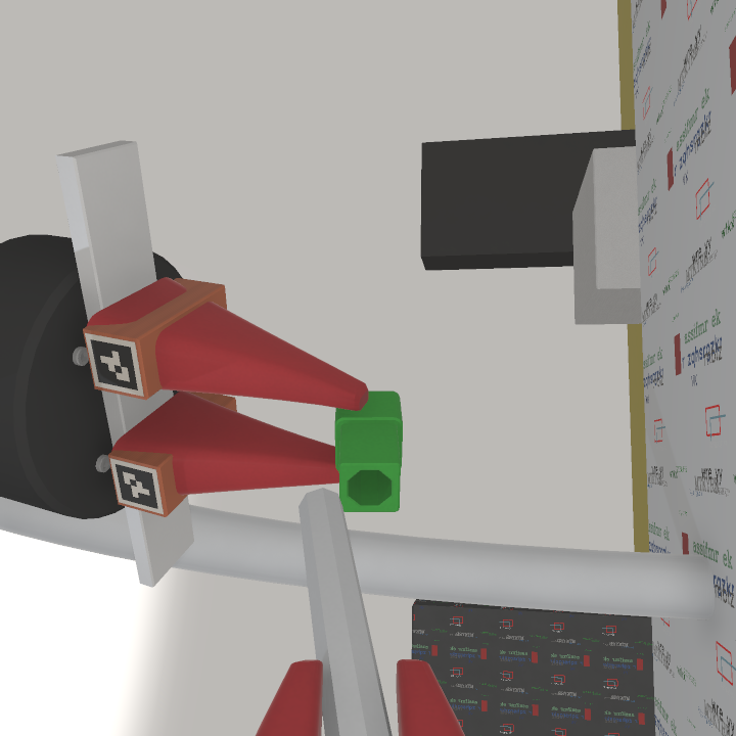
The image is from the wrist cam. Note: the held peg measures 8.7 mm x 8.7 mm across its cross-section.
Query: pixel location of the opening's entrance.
(369, 489)

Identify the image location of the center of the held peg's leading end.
(320, 504)

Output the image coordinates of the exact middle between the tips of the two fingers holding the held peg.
(359, 674)

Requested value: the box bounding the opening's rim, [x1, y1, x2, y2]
[347, 471, 391, 506]

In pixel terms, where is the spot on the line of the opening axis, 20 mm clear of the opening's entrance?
(371, 549)

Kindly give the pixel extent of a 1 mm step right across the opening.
4.4

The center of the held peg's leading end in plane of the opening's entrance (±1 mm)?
No

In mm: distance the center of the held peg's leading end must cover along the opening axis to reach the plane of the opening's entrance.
10 mm

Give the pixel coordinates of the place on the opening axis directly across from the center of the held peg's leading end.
(370, 518)

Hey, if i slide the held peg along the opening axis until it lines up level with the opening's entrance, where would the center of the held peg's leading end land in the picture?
(322, 475)

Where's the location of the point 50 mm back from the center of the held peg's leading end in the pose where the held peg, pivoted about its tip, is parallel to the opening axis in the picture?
(303, 718)

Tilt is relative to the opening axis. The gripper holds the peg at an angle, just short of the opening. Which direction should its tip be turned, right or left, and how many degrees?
Right, 8 degrees

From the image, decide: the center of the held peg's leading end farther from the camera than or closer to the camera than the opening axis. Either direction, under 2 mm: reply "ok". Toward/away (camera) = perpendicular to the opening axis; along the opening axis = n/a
Closer

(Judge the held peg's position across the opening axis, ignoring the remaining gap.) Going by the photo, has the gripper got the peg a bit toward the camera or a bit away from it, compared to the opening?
A bit toward the camera, 4 mm.

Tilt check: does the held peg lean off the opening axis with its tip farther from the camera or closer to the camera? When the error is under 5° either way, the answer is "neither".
neither

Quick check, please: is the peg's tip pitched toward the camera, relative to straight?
No

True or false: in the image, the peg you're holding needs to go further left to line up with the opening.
False

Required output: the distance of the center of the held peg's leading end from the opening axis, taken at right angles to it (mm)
11 mm
